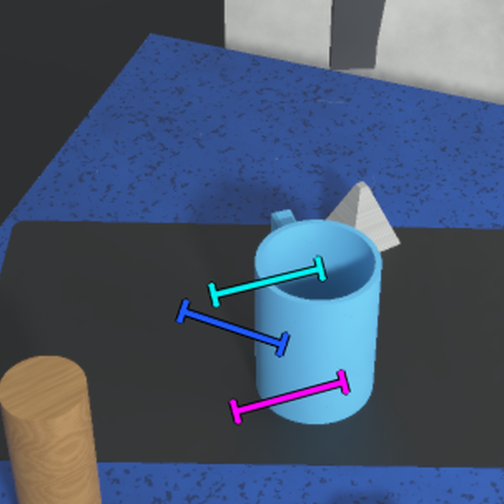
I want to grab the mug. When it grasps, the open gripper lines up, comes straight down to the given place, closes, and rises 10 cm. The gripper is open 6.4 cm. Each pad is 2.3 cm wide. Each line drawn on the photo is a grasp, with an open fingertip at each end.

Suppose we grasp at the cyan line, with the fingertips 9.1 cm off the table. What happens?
It's held firmly, and lifts cleanly.
